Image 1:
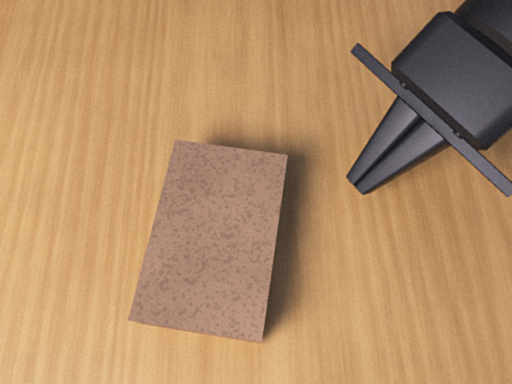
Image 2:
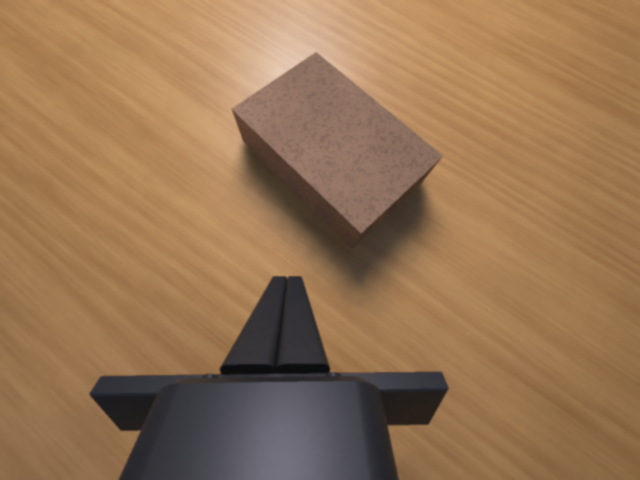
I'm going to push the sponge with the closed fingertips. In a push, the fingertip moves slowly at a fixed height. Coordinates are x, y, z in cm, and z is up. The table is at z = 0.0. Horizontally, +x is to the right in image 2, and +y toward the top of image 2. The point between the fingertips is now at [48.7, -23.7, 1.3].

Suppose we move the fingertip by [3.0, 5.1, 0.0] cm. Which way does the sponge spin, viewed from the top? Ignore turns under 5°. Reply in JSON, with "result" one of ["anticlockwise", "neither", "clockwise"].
{"result": "anticlockwise"}

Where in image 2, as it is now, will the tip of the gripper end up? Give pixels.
[346, 194]

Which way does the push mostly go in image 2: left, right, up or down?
up

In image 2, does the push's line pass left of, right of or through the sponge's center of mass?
Right of it
